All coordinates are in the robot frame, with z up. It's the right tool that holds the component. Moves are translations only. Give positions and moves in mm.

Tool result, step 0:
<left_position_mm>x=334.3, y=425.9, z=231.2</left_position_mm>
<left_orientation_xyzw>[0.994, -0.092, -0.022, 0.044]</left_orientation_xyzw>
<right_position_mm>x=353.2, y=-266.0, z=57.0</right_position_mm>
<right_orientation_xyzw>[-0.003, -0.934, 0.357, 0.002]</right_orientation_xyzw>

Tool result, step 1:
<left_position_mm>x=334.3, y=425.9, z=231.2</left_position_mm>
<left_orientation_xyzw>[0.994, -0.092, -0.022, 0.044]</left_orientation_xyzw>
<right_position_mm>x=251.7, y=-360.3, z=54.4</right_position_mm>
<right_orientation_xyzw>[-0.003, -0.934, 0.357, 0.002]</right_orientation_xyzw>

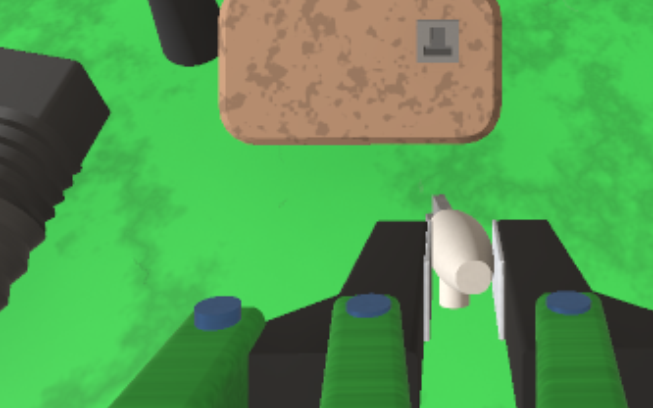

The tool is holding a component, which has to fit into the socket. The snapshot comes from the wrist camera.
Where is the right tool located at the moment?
x=251.7, y=-360.3, z=54.4
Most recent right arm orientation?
[-0.003, -0.934, 0.357, 0.002]
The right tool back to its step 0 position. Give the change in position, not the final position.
x=101.5, y=94.3, z=2.6
